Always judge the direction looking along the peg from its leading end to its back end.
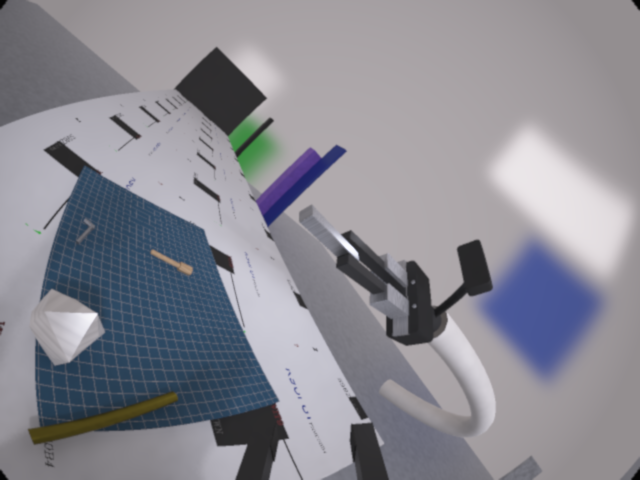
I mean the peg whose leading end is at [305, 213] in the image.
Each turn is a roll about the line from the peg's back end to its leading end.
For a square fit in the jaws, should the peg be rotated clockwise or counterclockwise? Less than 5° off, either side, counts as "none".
Clockwise
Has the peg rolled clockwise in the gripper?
No
